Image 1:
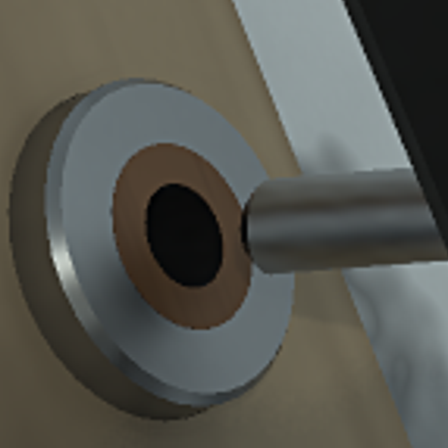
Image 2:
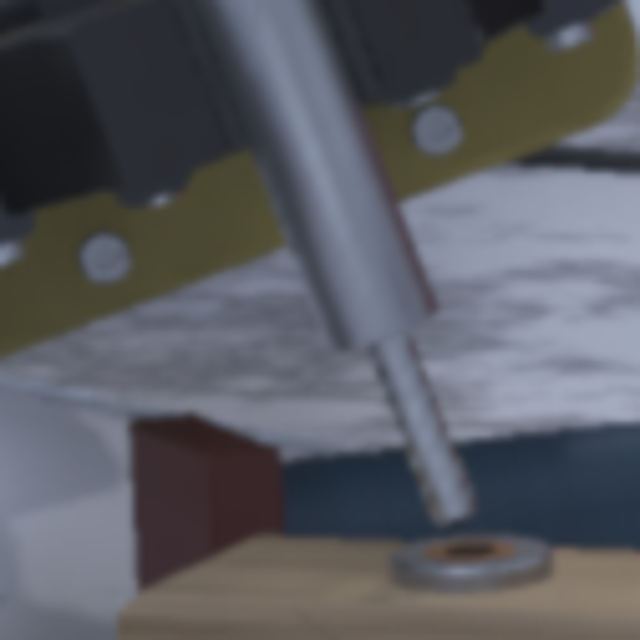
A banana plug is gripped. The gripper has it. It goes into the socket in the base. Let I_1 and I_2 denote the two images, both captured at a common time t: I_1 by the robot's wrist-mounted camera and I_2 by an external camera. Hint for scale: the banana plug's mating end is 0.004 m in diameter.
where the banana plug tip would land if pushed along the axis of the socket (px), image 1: (198, 250)
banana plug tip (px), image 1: (256, 227)
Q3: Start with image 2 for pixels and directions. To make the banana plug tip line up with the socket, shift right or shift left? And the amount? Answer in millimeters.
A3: 1.0 mm right
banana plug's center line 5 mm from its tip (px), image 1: (372, 218)
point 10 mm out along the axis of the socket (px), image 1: (385, 155)
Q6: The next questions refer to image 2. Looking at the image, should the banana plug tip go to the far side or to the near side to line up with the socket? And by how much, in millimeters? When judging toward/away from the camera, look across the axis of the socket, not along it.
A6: 0.2 mm to the far side
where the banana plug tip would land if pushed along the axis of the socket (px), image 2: (459, 552)
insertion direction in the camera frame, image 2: [0.01, 0.98, 0.19]
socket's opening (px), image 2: (470, 551)
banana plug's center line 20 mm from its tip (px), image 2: (375, 307)
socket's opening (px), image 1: (184, 235)
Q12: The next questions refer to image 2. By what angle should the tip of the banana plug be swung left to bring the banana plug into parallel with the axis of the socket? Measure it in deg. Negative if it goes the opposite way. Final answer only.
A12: 18.5
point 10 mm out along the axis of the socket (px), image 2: (466, 439)
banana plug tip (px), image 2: (458, 519)
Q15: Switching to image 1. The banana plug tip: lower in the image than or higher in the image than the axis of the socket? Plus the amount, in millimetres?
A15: 0.8 mm lower
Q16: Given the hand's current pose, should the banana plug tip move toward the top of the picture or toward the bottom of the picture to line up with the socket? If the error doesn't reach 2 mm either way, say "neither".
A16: neither
